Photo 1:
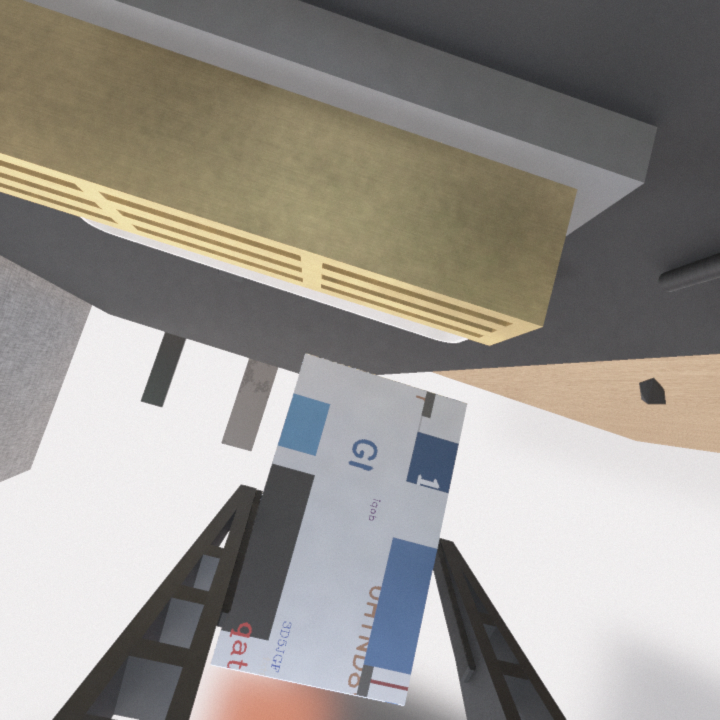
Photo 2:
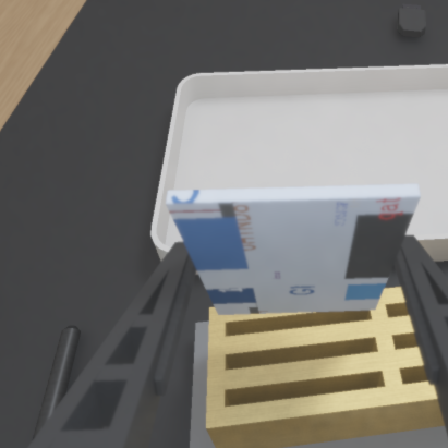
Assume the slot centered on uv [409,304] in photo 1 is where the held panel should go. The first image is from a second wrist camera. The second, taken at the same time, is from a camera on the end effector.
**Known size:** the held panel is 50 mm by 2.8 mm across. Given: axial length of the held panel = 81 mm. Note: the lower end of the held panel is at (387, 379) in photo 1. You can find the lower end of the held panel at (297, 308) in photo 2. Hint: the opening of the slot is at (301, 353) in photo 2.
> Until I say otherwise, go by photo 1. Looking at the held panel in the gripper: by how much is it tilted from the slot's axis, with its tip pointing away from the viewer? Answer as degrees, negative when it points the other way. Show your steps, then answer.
If it were straight, the held panel would be seen about 84° from end-on
It's seen about 77° from end-on
Its tail end leans 84 - 77 = 7° toward the viewer, so its tip points away from the viewer
Answer: 7

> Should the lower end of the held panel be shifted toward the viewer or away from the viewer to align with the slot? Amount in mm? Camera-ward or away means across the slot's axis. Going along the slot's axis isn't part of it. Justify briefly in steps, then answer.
Photo 1: tip at (387, 379), slot at (409, 304)
Photo 2: tip at (297, 308), slot at (301, 353)
Let g be the gap along the axis, d the offset away from photo 1's camera, and s the offset to the right in photo 1
s ≈ 0.0 mm
In photo 1 it looks 22.6 mm out along the axis: 0.97 g + 0.26 d = 22.6
In photo 2 it looks 12.7 mm out along the axis: 0.32 g + 0.92 d - 0.21 s = 12.7
Solving: g = 21.6 mm, d = 6.3 mm
Answer: toward, 6.3 mm

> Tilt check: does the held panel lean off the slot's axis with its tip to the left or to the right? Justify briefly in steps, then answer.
Tip at (387, 379)
50 mm back along its center line: (342, 556)
If it were straight, that would be at (337, 550)
The difference has a component of 5.7 px to the right
At about 3.68 px/mm, that's 5.7 / 3.68 = 1.5 mm
Its tail end leans asin(1.5 / 50) = 2° that way, so its tip points to the left
Answer: left

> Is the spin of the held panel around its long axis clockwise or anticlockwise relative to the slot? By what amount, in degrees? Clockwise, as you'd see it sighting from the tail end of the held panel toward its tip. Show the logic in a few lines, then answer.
Across its tip, its midline runs from (305, 353) to (465, 403)
Matched to the slot, that would run from (305, 355) to (468, 402)
So it's rolled about 4° clockwise
Answer: clockwise, 4°
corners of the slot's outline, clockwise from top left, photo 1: (321, 274), (497, 330), (491, 332), (321, 278)
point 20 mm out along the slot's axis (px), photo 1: (389, 371)
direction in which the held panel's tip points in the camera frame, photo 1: [0.26, -0.93, 0.25]
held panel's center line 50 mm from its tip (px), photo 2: (295, 250)
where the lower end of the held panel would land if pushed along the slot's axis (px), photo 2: (297, 334)
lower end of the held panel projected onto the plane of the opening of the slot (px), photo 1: (407, 309)
